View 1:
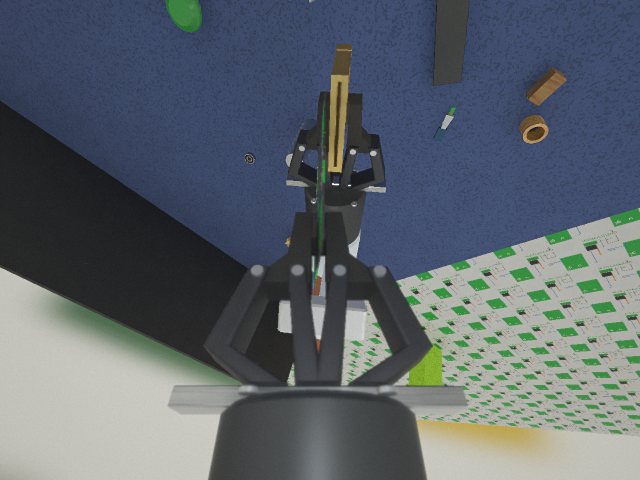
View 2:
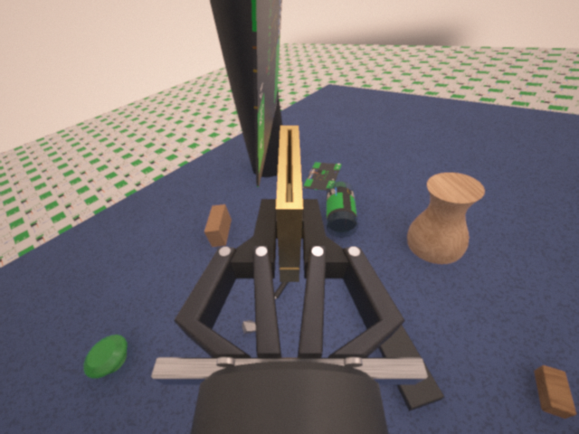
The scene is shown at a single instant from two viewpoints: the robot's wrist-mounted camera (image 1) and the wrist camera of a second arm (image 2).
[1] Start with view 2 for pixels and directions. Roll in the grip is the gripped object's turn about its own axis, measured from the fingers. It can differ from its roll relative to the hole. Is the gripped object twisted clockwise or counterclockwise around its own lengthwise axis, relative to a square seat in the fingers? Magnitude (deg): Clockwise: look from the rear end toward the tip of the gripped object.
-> clockwise, 4°
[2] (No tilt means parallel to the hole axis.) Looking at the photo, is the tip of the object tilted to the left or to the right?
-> To the left.
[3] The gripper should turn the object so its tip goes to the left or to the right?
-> So the tip goes to the right.
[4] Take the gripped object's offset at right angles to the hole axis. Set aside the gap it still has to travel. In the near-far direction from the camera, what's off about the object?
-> It's too far from the camera.
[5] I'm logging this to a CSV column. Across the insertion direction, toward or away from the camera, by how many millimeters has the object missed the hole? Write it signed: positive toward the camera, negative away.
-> -2.5
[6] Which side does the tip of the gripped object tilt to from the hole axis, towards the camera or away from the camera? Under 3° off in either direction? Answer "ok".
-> away
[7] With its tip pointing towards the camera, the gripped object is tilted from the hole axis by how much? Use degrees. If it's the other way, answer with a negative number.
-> -10
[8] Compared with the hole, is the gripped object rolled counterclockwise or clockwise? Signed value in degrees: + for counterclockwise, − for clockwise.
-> -5
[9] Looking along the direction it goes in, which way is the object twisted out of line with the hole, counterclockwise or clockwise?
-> It's twisted 5° clockwise out of line.
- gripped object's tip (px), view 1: (321, 133)
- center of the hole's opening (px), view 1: (337, 130)
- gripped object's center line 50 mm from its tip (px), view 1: (319, 202)
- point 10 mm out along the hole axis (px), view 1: (335, 139)
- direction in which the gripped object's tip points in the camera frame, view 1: [0.02, -0.87, 0.49]
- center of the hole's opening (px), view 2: (289, 158)
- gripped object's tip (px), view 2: (268, 138)
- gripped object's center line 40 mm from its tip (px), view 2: (270, 24)
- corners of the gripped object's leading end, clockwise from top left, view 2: (274, 103), (276, 103), (259, 184), (256, 184)
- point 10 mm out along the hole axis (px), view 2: (289, 137)
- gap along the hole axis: 8.3 mm
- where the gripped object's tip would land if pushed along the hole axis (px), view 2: (269, 156)
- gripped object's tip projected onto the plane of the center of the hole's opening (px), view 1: (322, 126)
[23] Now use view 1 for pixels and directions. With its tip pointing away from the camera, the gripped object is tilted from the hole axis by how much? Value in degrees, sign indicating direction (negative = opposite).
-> -9
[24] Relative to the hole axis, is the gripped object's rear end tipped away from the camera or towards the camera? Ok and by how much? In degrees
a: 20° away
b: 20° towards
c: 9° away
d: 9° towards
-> c
